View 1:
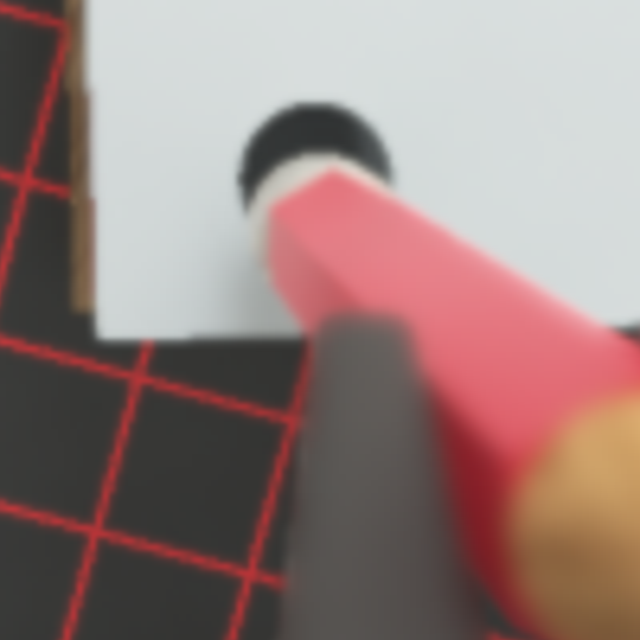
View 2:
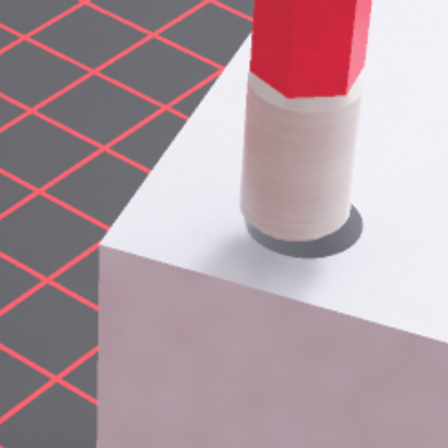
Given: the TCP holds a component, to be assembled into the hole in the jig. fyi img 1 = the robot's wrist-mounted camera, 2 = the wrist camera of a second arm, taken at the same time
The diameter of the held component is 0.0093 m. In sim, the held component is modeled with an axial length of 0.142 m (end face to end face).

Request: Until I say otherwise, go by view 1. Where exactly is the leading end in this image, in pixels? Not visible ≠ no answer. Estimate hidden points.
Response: (318, 226)
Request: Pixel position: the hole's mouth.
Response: (315, 178)
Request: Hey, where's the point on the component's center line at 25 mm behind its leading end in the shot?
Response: (350, 256)
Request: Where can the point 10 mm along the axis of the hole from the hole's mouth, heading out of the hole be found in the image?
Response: (327, 187)
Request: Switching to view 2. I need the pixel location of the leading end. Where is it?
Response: (293, 215)
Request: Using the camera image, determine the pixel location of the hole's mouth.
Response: (303, 221)
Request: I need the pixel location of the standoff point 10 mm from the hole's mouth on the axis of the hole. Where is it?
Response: (313, 122)
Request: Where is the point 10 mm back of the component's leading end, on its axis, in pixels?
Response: (303, 113)
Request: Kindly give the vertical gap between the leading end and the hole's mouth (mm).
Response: 2.7
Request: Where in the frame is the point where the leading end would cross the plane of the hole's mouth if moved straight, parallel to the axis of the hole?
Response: (291, 240)
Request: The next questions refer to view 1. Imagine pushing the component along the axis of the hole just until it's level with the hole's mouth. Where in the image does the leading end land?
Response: (315, 223)
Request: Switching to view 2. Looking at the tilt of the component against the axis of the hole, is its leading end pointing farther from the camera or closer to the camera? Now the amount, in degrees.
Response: 0.0 deg
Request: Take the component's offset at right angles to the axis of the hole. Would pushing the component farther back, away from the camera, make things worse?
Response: No
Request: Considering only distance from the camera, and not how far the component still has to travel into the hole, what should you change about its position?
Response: Move it farther from the camera
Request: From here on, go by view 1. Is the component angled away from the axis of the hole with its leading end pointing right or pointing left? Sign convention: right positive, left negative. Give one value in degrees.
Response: 0.0
